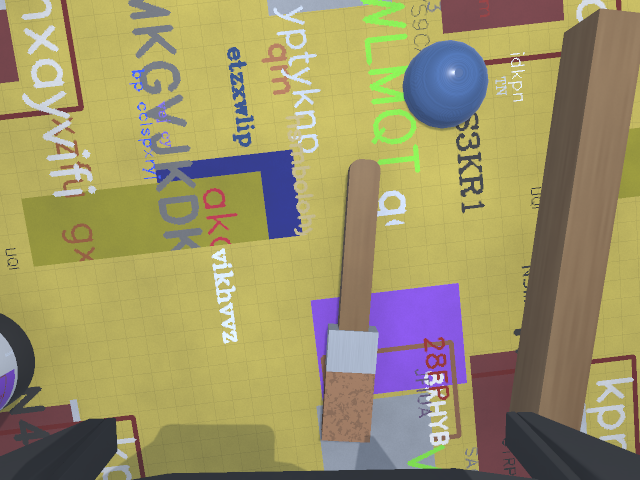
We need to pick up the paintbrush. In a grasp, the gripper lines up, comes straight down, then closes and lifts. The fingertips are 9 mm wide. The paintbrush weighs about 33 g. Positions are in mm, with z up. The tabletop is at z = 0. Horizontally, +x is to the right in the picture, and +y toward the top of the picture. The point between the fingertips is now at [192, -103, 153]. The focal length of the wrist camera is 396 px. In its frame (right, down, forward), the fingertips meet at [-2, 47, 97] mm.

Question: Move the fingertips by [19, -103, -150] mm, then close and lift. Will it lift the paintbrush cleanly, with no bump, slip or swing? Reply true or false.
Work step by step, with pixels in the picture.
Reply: Open fingertips: [267, 451] and [414, 449]
Their height above the table: 4 mm
Way in: clear.
Between the pads: nothing. They close 6 mm to the side of it.
Answer: false

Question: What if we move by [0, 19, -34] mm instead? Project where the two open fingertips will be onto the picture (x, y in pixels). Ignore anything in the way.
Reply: [165, 317] and [457, 314]

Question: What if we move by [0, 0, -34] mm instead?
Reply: [167, 375] and [455, 372]

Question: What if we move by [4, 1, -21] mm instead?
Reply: [167, 388] and [485, 384]

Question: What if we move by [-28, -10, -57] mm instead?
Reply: [116, 375] and [361, 372]

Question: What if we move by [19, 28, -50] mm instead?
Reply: [233, 279] and [492, 277]

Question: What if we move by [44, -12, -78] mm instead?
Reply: [304, 357] and [515, 355]

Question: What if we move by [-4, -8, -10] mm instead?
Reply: [120, 441] and [470, 435]
